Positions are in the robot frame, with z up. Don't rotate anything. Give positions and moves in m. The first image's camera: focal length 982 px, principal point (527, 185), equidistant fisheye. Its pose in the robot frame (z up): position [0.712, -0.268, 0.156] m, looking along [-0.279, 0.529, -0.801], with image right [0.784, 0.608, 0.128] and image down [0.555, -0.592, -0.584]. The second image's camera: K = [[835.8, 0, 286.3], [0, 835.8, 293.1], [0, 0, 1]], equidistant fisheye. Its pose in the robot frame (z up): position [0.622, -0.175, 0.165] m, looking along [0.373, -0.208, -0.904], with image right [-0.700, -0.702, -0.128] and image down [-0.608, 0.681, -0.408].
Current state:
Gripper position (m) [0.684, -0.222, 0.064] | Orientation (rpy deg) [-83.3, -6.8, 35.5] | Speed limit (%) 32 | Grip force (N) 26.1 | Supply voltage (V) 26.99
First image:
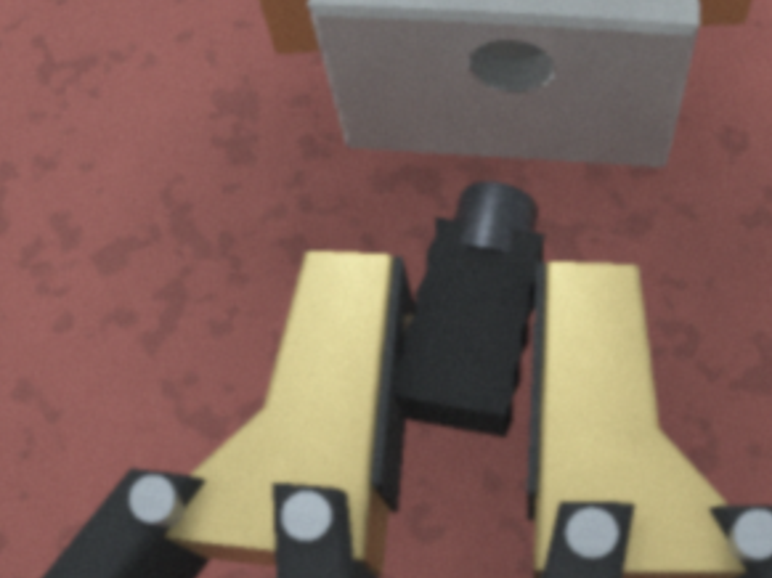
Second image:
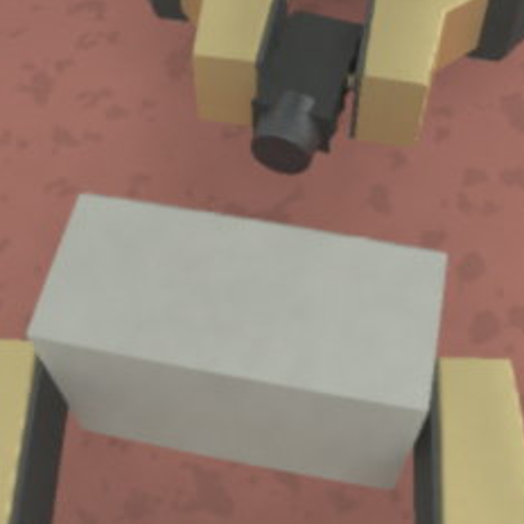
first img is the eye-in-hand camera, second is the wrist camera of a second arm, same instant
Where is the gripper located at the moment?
[0.684, -0.222, 0.064]
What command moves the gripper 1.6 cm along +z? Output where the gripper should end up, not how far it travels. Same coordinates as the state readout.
[0.684, -0.222, 0.080]
